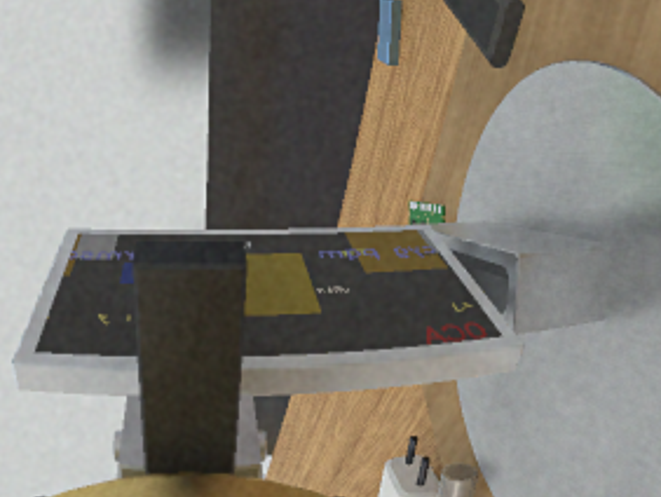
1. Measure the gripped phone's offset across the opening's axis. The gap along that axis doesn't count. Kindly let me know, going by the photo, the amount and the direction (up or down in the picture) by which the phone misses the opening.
Down, 5.9 mm
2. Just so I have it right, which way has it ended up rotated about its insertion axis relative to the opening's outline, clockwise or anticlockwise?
Clockwise
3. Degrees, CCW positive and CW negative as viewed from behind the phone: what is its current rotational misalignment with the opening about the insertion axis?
-20°
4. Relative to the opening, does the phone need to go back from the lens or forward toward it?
Back from the lens, 22.4 mm.
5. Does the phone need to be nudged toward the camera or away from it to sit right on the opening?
Away from it
